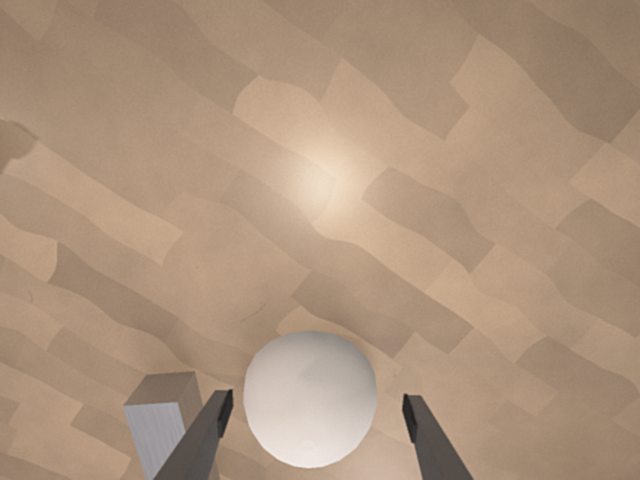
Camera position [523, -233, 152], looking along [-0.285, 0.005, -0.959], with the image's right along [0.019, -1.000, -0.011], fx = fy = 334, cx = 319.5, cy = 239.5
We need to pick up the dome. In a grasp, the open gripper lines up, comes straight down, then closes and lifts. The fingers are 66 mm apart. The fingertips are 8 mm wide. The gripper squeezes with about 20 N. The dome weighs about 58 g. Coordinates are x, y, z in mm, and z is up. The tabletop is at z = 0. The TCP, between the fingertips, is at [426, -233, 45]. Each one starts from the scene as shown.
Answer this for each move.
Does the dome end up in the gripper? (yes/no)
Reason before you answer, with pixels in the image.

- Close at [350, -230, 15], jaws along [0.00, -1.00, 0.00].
Open fingertips: [251, 472] and [372, 475]
Their height above the table: 15 mm
Way in: clear.
Between the pads: nothing. They close 7 mm to the side of it.
Answer: no

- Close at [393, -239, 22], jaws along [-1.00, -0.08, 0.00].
Open fingertips: [326, 362] and [333, 473]
Their height above the table: 22 mm
Way in: clear.
The fingers overlap it by 13 mm from their tips.
They meet a corner or a slope.
That's too steep for friction to hold.
Answer: no
